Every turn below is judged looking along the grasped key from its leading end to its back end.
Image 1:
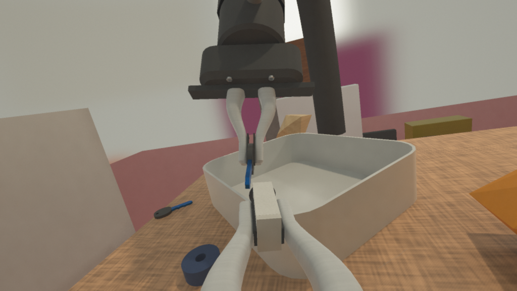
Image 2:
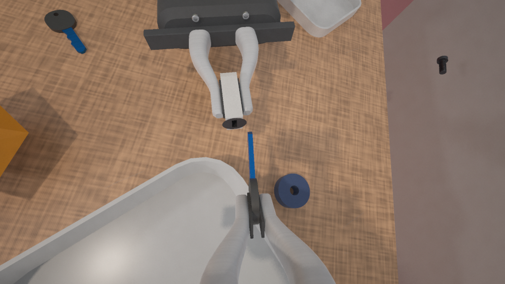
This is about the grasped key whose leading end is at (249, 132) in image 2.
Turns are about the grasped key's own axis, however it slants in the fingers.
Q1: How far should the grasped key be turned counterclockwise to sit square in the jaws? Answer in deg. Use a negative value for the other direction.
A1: 0
